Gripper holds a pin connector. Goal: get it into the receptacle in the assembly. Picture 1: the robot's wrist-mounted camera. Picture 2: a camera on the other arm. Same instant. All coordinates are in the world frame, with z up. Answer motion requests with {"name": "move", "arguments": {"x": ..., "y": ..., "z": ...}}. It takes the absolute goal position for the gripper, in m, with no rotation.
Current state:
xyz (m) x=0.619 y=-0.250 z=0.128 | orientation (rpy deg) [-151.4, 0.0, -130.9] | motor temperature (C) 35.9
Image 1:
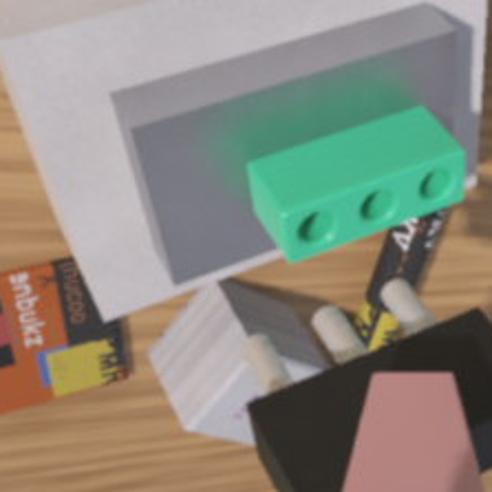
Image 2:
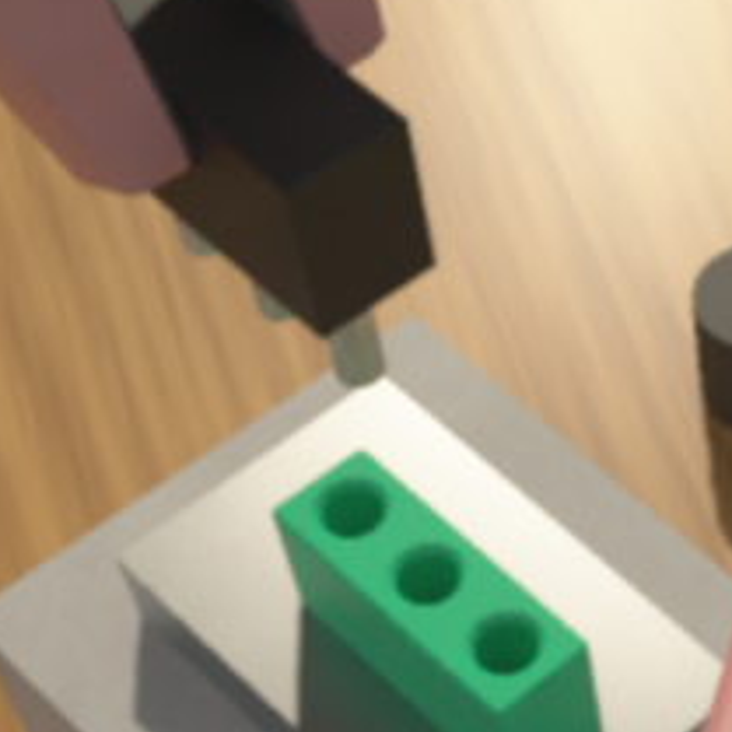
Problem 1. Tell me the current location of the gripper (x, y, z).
x=0.619 y=-0.250 z=0.128
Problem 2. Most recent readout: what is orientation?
[-151.4, 0.0, -130.9]
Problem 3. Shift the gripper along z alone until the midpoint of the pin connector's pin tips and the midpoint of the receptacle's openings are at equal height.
{"name": "move", "arguments": {"x": 0.619, "y": -0.250, "z": 0.106}}
